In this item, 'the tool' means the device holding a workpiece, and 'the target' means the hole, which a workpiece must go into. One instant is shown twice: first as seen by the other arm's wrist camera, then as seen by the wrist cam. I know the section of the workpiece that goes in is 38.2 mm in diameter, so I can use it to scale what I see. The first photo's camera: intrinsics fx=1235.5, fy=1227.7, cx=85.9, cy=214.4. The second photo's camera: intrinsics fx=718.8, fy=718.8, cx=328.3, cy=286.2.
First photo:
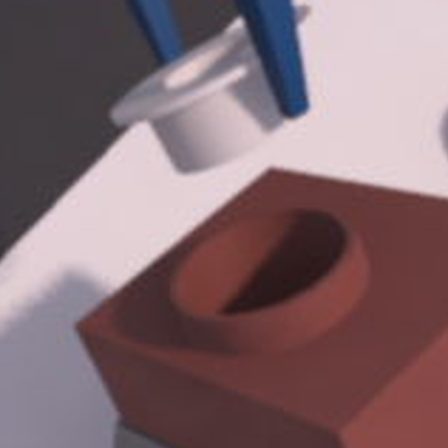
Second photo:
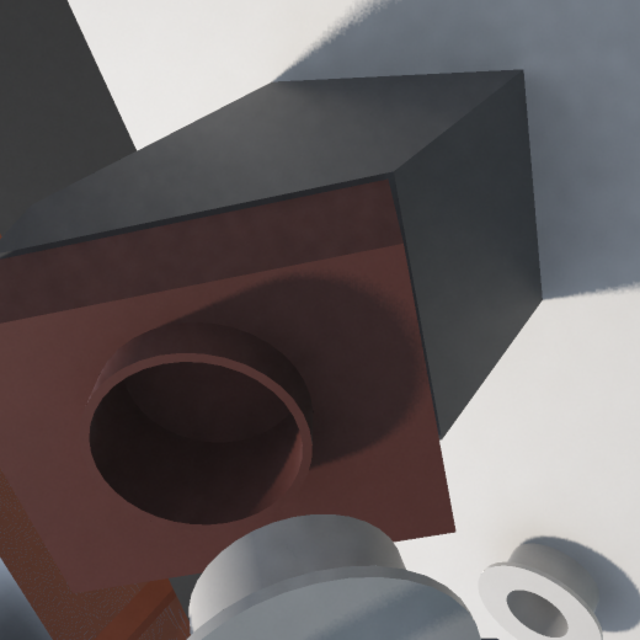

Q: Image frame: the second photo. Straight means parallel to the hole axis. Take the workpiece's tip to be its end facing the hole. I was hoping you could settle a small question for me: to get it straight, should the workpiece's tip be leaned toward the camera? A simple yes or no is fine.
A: Yes
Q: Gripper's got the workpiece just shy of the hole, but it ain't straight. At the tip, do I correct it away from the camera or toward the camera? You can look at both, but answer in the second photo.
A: Toward
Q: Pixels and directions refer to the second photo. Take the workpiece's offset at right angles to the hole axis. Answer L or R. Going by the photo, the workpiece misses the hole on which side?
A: R
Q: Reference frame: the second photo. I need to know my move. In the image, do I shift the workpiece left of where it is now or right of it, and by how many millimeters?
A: Left of it, 21.5 mm
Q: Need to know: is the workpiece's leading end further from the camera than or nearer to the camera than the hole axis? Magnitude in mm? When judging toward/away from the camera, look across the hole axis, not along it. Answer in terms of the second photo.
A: Further, 13.9 mm
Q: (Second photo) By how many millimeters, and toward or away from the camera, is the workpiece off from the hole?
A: 13.9 mm away from the camera.
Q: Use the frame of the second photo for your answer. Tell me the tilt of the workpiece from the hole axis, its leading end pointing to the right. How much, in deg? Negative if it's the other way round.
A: -12.5
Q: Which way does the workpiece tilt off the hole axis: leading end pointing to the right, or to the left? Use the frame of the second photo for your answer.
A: Left
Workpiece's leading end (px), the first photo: (247, 131)
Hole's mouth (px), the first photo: (260, 259)
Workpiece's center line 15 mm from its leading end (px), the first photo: (217, 75)
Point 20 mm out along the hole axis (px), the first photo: (229, 186)
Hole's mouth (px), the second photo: (196, 449)
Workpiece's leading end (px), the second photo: (299, 596)
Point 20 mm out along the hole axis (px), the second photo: (178, 533)
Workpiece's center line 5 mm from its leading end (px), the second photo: (305, 621)
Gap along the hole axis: 19.3 mm
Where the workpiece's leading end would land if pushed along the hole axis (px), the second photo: (301, 513)
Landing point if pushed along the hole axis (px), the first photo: (274, 199)
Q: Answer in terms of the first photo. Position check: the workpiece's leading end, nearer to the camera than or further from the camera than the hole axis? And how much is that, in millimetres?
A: Further, 24.2 mm
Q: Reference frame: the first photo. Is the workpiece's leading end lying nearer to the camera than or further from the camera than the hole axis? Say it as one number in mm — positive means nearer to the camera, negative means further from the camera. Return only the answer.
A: -24.2
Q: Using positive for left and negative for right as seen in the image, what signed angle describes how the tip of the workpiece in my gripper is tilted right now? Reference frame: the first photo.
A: -6.0°
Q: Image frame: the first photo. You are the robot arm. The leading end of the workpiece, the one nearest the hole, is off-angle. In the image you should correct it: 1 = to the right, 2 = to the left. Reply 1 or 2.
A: 2
